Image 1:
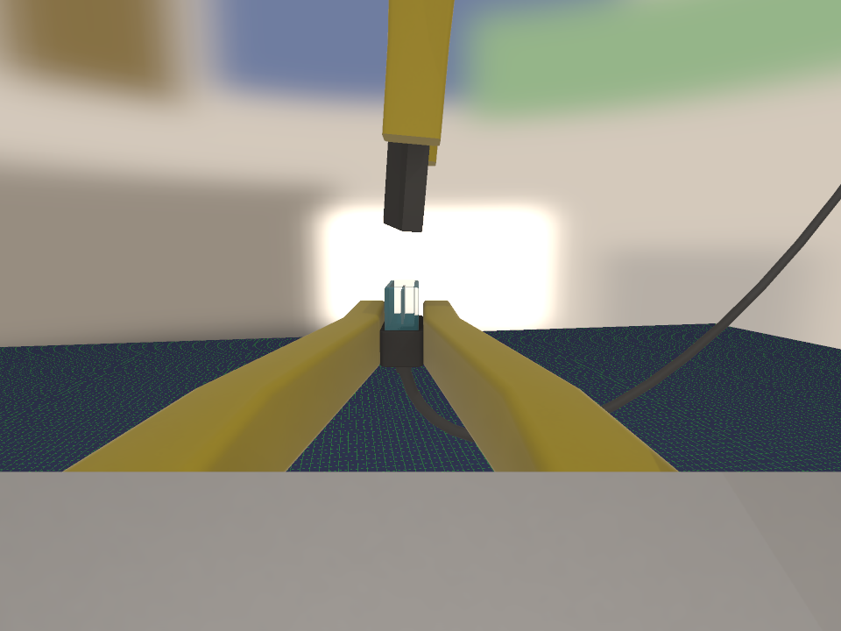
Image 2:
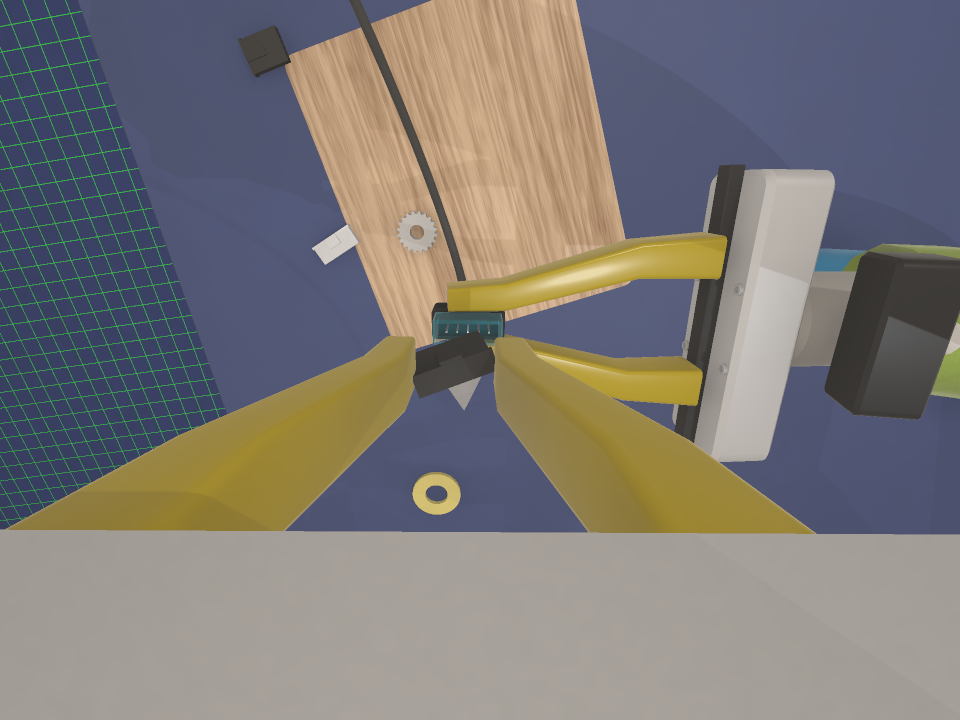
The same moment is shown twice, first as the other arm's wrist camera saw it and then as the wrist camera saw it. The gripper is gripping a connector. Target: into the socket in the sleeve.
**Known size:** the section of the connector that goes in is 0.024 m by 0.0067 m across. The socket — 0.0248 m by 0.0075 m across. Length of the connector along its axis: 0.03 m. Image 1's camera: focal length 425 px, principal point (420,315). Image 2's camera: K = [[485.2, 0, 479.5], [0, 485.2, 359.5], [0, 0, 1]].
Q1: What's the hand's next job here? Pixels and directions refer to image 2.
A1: Tilt the connector's tail end 6 degrees left and 6 degrees to the far side, pivoting on its leading end. Turn it 19 degrees clockwise, as seen from its tail end. Move the connector 6.2 mm right and 1.4 mm to the near side. Then push it straight in.
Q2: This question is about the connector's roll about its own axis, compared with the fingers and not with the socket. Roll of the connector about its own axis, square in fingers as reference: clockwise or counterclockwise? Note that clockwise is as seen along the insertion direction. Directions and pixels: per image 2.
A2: counterclockwise
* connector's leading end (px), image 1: (401,227)
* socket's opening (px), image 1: (403,283)
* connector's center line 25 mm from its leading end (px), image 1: (407,148)
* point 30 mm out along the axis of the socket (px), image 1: (402,188)
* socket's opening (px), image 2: (467,333)
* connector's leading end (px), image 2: (449,349)
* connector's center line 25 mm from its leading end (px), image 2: (454,369)
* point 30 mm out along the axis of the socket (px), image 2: (465,359)
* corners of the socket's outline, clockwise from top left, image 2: (436,323), (499,324), (498,342), (436,342)
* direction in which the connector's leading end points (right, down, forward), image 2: [-0.13, -0.26, 0.96]
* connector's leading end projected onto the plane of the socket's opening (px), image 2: (451,335)
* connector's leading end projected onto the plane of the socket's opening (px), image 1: (401,281)
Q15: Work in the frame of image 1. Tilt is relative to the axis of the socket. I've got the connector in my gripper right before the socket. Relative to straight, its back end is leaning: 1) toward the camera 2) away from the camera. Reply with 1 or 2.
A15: 1
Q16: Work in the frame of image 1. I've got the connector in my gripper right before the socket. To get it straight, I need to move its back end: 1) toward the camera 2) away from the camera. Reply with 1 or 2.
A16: 2
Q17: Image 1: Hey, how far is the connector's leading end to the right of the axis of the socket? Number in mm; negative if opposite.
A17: -0.4
